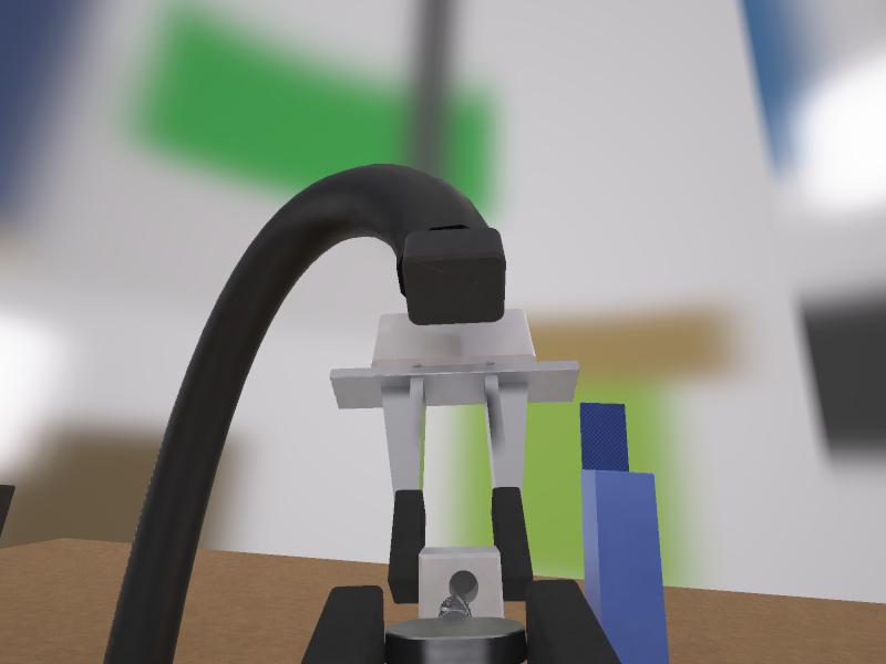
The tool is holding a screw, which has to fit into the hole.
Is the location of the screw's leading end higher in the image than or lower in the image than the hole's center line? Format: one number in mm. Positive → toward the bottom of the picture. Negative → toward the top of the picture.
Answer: 2
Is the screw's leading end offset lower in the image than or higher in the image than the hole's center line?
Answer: Lower
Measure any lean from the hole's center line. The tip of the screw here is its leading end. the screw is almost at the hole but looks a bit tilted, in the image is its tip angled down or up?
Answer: its tip is angled down.
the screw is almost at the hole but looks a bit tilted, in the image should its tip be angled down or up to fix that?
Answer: its tip should be angled up.
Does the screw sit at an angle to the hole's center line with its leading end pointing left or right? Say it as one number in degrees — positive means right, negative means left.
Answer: -1
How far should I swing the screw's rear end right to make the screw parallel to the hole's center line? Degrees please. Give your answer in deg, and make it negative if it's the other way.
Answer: -1
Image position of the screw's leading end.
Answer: [454, 613]
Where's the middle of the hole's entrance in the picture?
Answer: [463, 586]
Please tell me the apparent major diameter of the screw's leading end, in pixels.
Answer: 36
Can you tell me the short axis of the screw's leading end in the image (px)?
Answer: 30
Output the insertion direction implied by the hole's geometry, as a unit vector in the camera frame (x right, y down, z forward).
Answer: [0.04, 0.34, 0.94]
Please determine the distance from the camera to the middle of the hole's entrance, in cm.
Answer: 15.3 cm
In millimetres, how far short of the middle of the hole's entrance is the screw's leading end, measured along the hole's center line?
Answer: Unclear when looking along the axis: probably 12 to 29 mm. A side view would help.
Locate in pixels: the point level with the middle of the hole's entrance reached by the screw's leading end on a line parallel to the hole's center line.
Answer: [455, 594]
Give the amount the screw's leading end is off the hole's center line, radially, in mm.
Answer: 3
